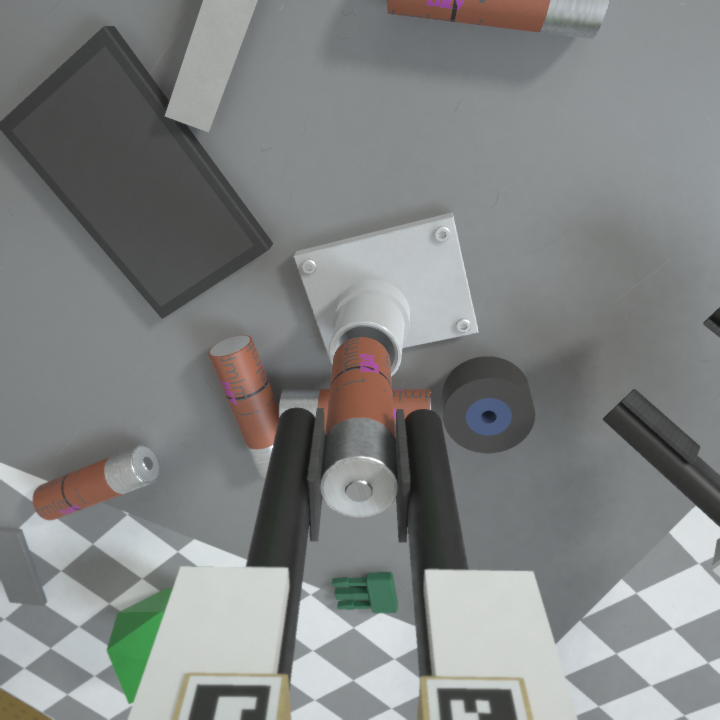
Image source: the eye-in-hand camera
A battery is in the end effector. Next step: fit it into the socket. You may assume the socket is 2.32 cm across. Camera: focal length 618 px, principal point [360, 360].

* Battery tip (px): [361, 362]
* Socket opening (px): [364, 354]
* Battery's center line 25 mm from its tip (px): [360, 398]
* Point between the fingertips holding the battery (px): [360, 437]
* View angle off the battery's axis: 29 degrees
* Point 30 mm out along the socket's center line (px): [356, 396]
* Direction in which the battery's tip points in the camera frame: [0.01, -0.48, 0.88]
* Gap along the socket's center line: 11.2 mm
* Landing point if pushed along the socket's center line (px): [364, 347]
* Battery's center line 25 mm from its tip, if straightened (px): [353, 399]
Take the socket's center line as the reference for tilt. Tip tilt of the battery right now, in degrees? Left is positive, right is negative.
+5°
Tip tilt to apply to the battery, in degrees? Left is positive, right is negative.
-5°
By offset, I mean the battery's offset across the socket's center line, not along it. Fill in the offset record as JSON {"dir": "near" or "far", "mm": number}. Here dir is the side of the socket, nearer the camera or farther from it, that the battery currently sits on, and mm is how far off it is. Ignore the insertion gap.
{"dir": "near", "mm": 3.0}
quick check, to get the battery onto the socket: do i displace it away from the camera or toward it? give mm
away from the camera, 3.0 mm
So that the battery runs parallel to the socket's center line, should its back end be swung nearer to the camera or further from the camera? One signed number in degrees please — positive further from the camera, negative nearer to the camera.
+1
